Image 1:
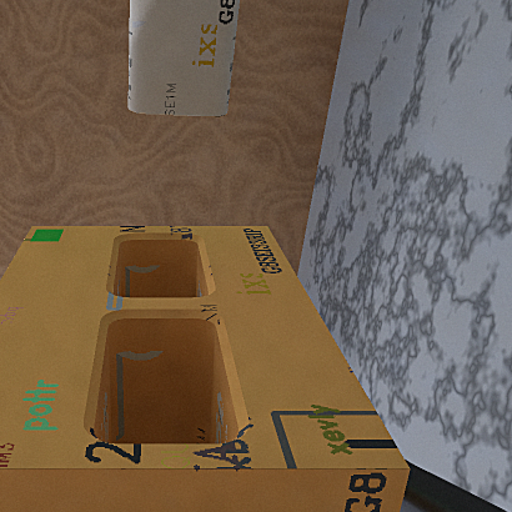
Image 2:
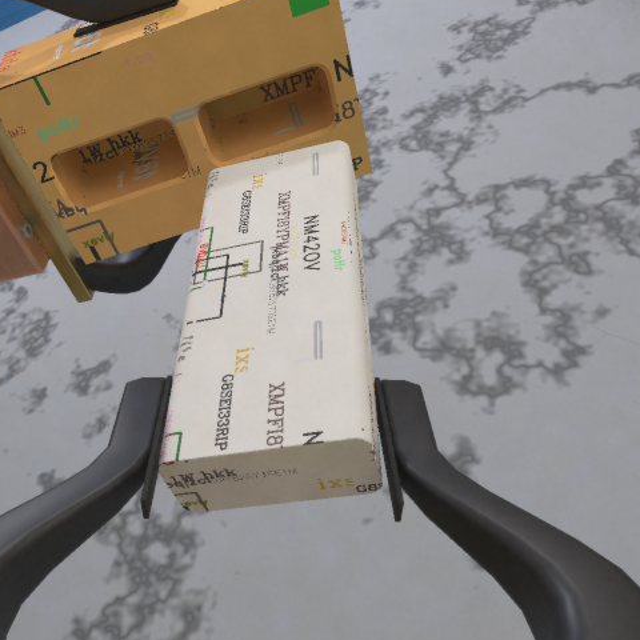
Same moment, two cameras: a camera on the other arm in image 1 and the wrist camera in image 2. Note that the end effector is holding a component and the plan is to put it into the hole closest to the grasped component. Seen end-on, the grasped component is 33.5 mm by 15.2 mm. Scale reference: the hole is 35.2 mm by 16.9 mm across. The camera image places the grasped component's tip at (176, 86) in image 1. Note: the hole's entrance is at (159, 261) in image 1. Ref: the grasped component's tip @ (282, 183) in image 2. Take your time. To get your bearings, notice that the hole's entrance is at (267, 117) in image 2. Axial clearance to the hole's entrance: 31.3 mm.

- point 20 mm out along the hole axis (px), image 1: (160, 154)
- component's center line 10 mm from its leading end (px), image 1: (180, 20)
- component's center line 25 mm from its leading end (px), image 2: (280, 249)
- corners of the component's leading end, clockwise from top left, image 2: (205, 170), (347, 137), (358, 195), (225, 223)
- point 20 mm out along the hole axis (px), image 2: (276, 151)
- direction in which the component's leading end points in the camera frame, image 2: [0.04, -0.76, 0.65]
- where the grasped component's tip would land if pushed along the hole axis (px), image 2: (268, 127)
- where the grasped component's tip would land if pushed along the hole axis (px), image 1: (173, 261)
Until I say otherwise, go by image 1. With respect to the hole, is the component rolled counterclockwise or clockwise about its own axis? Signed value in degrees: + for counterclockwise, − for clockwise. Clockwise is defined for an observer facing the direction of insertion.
-1
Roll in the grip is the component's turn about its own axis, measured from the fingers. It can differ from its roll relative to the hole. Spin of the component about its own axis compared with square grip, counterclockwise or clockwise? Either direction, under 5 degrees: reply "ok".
counterclockwise
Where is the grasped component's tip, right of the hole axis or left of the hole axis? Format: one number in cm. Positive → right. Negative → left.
0.26
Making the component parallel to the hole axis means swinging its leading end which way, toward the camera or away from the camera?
toward
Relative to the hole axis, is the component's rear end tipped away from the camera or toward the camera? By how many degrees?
toward, 9 degrees
